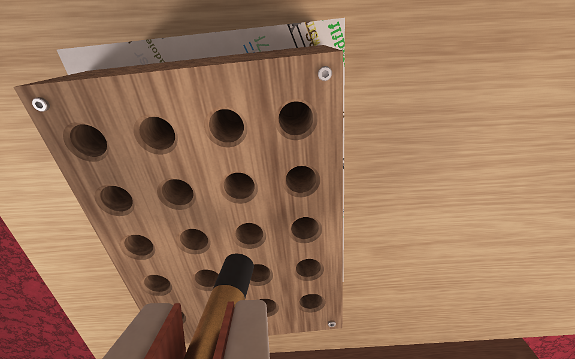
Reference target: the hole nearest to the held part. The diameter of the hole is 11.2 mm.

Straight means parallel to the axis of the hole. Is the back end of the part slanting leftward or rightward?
It slants leftward.

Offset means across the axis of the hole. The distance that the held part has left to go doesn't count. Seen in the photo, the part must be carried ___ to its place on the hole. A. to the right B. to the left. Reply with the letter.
A
